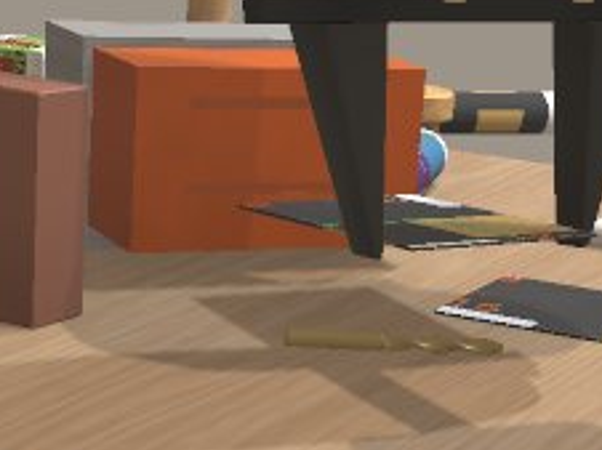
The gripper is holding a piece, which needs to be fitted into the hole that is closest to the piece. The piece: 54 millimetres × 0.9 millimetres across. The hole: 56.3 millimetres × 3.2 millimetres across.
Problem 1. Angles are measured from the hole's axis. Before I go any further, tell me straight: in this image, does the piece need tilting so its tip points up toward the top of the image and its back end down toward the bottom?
Yes

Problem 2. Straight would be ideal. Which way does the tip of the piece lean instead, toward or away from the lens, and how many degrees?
Toward the lens, 2.6°

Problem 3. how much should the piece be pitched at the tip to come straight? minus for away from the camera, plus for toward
-2.6°

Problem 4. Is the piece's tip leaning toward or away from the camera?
It's leaning toward the camera.

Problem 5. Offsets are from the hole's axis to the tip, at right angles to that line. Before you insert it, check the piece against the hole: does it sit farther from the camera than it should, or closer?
Farther

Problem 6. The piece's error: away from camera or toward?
Away from the camera.

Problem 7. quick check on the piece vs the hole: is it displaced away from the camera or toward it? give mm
away from the camera, 6.5 mm
